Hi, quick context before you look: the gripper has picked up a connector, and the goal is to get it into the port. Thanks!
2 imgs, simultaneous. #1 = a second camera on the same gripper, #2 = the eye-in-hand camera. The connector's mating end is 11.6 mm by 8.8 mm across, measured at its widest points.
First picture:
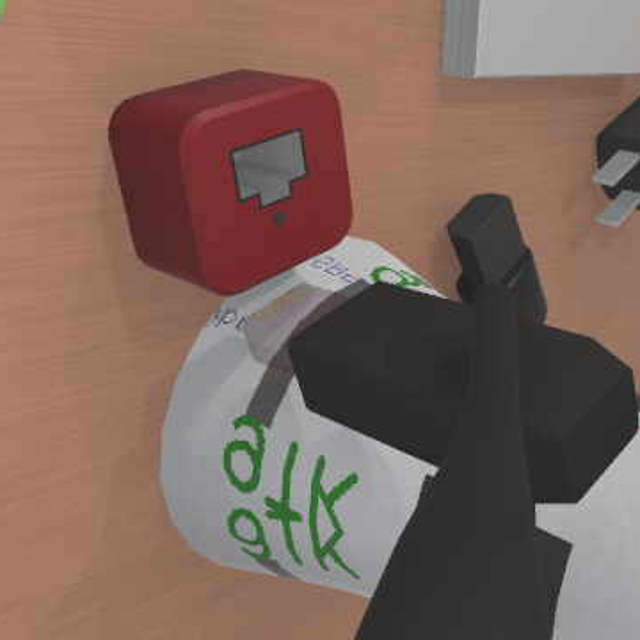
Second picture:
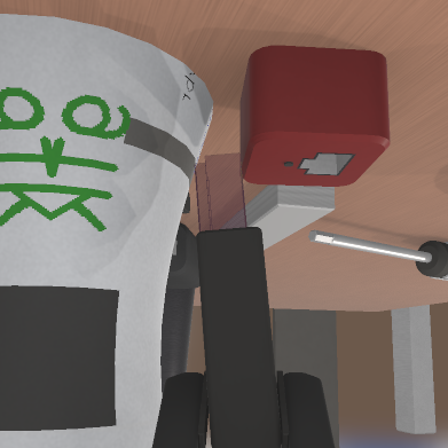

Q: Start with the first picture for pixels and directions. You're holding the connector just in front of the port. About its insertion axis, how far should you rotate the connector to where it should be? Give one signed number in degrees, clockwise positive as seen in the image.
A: +6°
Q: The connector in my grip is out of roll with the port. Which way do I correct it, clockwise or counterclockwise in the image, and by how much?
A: Clockwise, by 6°.
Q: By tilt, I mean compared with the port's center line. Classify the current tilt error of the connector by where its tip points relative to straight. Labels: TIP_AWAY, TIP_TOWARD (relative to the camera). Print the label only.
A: TIP_AWAY
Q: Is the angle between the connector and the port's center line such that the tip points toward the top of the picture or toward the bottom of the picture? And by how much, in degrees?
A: 2° down
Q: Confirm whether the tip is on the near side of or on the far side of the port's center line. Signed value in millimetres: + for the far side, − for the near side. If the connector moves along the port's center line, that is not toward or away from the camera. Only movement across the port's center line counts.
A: 9
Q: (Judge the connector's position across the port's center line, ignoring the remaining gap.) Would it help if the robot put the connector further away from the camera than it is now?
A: No
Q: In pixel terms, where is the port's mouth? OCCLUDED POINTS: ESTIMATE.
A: [270, 164]
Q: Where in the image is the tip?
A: [277, 319]
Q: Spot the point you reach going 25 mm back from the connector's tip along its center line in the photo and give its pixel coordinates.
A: [394, 360]
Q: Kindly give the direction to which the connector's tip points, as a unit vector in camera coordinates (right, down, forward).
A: [-0.77, -0.13, 0.62]
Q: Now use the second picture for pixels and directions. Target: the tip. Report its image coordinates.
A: [223, 165]
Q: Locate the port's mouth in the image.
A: [328, 164]
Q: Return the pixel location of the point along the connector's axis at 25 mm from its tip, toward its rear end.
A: [234, 292]
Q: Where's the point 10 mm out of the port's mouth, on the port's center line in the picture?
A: [329, 211]
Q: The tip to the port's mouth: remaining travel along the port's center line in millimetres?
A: 3 mm
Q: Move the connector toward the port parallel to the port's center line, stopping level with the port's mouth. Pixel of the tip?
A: [223, 151]
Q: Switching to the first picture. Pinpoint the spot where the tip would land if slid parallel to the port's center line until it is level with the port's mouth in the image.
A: [264, 314]
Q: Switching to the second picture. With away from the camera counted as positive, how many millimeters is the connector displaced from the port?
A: -9 mm
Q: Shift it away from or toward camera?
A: Away
